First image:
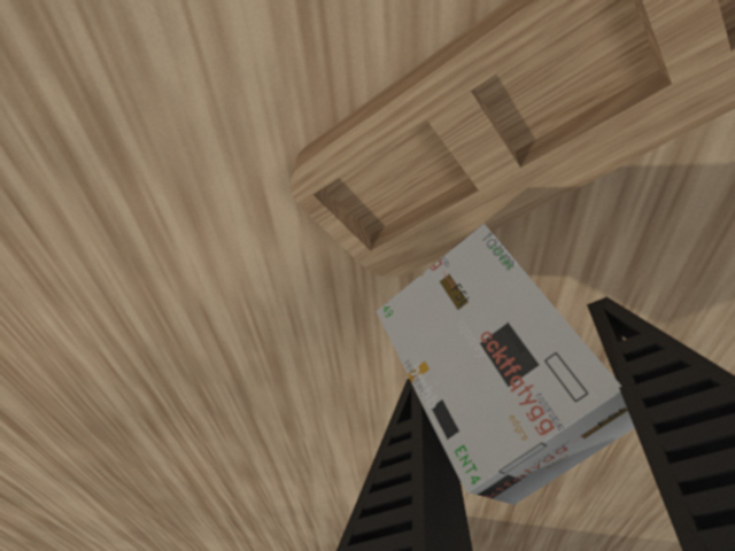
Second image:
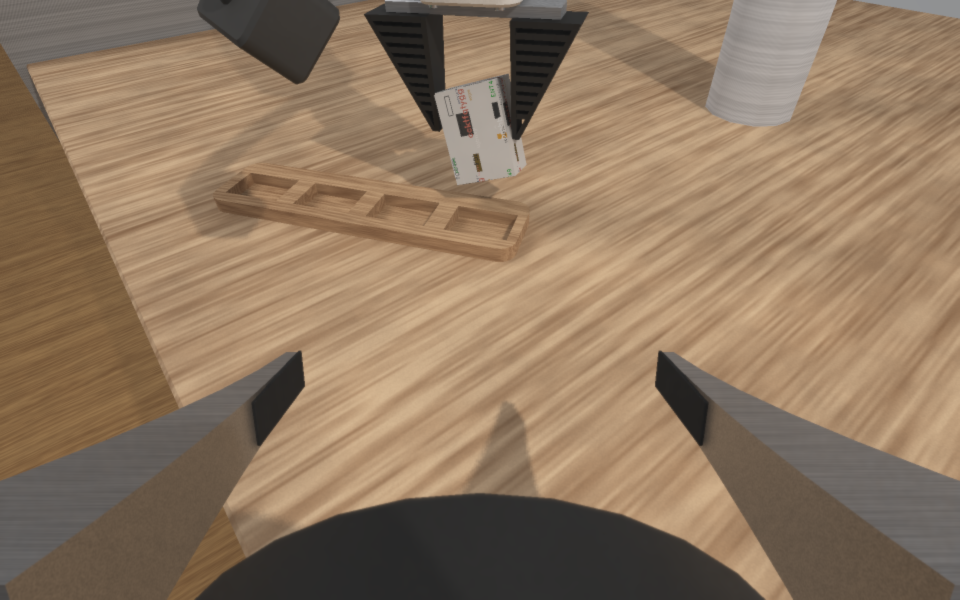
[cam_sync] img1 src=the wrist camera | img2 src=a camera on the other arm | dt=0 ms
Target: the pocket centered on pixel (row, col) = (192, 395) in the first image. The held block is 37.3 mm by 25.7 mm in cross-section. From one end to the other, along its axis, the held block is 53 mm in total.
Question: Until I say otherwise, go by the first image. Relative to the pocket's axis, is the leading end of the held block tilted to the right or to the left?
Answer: left

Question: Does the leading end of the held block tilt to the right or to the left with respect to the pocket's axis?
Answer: left

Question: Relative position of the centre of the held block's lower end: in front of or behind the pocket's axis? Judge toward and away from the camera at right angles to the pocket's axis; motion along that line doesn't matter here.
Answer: behind

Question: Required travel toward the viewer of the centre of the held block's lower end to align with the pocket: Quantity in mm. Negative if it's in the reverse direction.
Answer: 21.8
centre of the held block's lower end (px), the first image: [450, 287]
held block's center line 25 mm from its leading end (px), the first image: [494, 354]
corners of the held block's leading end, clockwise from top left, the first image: [375, 310], [483, 223], [519, 266], [422, 341]
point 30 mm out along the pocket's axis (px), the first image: [397, 266]
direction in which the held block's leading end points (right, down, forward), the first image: [-0.34, -0.66, 0.67]
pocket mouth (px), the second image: [481, 222]
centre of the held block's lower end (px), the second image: [492, 175]
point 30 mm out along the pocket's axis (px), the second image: [480, 177]
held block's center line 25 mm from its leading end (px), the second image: [482, 133]
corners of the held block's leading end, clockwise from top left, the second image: [457, 185], [471, 174], [526, 164], [515, 176]
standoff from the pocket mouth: 17.8 mm
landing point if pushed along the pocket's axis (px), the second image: [492, 200]
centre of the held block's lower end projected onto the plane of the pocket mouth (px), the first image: [445, 246]

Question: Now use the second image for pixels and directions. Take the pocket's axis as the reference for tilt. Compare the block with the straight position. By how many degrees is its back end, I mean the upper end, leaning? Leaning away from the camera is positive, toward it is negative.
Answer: +17°

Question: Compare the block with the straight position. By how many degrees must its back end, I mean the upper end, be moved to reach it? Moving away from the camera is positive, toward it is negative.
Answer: -17°
